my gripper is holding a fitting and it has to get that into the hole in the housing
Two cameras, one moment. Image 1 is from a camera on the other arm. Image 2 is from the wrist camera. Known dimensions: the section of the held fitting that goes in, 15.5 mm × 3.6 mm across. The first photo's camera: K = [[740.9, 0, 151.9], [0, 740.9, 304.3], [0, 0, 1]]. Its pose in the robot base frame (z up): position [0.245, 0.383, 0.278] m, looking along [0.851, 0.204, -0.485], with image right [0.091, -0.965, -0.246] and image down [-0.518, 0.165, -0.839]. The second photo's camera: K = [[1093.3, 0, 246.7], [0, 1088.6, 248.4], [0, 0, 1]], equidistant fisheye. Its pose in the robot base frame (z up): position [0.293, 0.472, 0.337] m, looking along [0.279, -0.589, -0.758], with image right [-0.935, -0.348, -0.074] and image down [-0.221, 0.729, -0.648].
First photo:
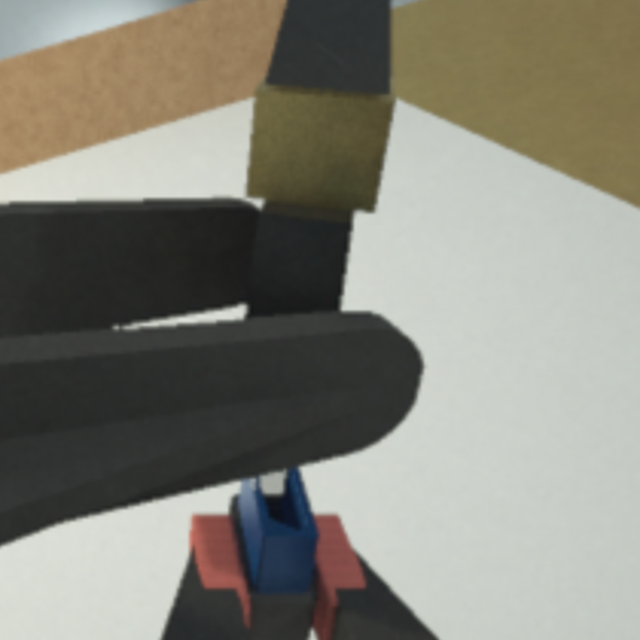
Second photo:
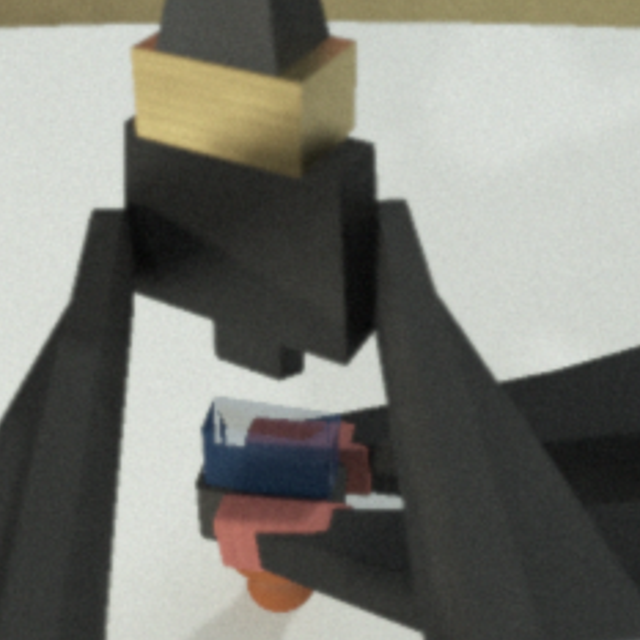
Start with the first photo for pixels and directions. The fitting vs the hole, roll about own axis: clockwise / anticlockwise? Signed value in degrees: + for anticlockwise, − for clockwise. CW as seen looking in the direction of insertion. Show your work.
Across its leading end, its midline runs from (270, 415) to (293, 420)
Matched to the hole, that would run from (270, 417) to (292, 418)
So it's rolled about 17° clockwise
Final answer: -17
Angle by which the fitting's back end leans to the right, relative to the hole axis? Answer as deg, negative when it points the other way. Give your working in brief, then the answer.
Leading end at (281, 417)
50 mm back along its center line: (329, 81)
If it were straight, that would be at (329, 81)
The difference has a component of 0.0 px to the right
At about 8.52 px/mm, that's 0.0 / 8.52 = 0.0 mm
Its back end leans asin(0.0 / 50) = 0° that way
Final answer: 0
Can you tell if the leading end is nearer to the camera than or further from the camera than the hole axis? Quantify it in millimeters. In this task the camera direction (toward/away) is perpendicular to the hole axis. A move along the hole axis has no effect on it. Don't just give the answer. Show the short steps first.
The first photo: leading end at (281, 417), hole at (279, 488)
The second photo: leading end at (253, 363), hole at (270, 422)
Let g be the gap along the axis, d the offset away from the first photo's camera, and s the offset to the right in the first photo
s ≈ -1.1 mm
In the first photo it looks 10.3 mm out along the axis: 0.75 g + 0.66 d = 10.3
In the second photo it looks -2.5 mm across the axis (right is positive): -0.87 d + 0.49 s = -2.5
Solving: g = 11.7 mm, d = 2.3 mm
Final answer: 2.3 mm further
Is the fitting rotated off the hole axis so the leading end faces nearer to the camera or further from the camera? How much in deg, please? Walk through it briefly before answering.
If it were straight, the fitting would be seen about 54° from end-on
It's seen about 54° from end-on
Its back end leans 54 - 54 = 0°
Final answer: 0°
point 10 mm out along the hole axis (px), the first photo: (286, 437)
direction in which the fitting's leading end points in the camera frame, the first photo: [-0.03, 0.88, 0.48]
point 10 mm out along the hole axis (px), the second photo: (270, 373)
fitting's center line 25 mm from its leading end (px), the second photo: (248, 220)
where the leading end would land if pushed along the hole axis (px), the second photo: (254, 422)
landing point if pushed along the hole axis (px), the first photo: (273, 477)
